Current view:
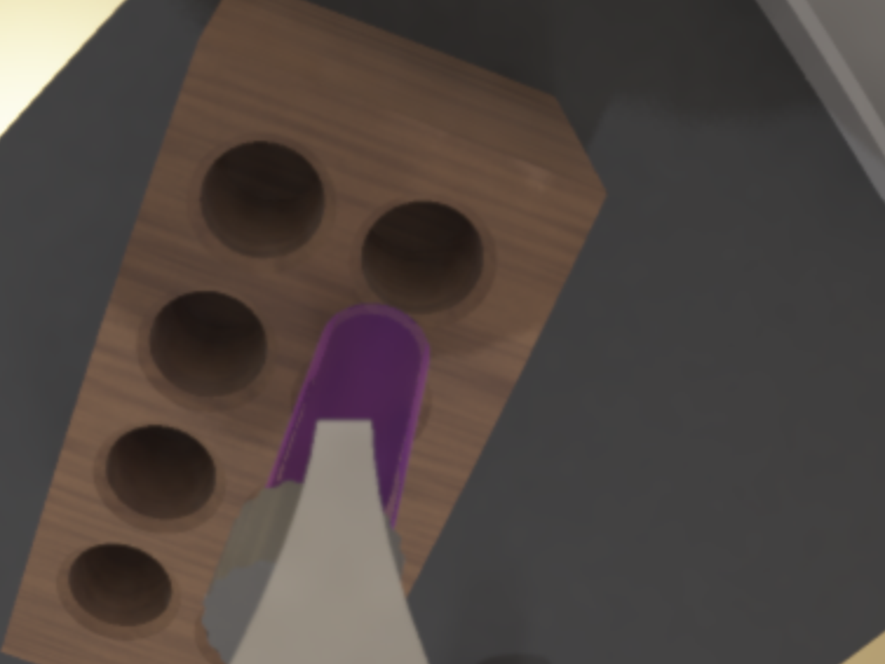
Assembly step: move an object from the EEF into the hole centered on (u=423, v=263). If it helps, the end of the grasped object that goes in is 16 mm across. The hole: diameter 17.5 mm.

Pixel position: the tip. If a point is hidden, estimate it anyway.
(375, 349)
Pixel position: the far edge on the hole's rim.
(425, 319)
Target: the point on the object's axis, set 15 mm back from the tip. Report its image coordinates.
(359, 405)
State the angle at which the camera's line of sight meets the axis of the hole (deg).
23°
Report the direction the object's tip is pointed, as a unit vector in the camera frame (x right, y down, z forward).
[0.16, -0.43, 0.89]
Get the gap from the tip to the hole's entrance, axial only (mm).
1.3 mm
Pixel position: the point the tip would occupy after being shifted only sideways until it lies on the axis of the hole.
(423, 266)
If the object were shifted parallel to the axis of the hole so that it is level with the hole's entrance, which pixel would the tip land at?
(375, 344)
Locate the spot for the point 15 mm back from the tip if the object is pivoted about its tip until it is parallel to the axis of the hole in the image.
(376, 399)
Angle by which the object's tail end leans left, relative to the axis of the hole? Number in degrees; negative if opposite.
9
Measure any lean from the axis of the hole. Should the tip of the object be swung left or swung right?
It should be swung left.
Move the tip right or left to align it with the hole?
right
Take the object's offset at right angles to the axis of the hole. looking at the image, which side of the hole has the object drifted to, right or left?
left
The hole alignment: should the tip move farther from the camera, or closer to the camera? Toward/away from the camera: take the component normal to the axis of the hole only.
closer
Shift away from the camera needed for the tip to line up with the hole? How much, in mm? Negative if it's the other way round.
-12.3
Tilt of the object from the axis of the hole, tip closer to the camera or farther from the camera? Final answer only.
closer
